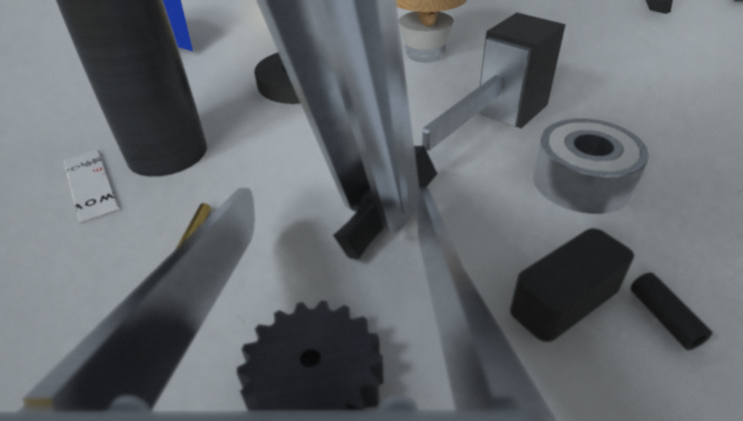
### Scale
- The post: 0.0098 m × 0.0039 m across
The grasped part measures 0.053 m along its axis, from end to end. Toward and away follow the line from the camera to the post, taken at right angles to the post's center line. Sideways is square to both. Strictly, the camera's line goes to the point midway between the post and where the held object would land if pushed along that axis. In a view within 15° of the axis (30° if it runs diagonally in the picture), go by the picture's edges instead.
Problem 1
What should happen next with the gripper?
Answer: Tilt the grasped part's tail end 8 degrees up in the image and 4 degrees towards the camera, pivoting on its leading end. Roll it 24 degrees clockwise, as seen from its tail end. Shift the grasped part 0.60 cm up in the image and 0.26 cm towards the camera. Then guide it straight on.
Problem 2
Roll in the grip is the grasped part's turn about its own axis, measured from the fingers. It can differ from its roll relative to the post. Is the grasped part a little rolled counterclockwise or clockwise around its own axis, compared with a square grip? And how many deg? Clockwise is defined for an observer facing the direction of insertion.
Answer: counterclockwise, 28 degrees
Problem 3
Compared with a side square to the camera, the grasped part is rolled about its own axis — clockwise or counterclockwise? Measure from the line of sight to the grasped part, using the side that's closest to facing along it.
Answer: clockwise
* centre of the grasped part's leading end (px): (423, 159)
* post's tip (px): (424, 140)
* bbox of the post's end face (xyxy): [422, 132, 426, 149]
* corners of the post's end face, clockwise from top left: (422, 132), (426, 133), (426, 149), (422, 147)
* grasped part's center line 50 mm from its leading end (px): (351, 241)
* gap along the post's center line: 0.46 cm
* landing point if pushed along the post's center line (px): (429, 154)
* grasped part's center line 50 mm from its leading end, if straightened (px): (341, 224)
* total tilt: 9 degrees
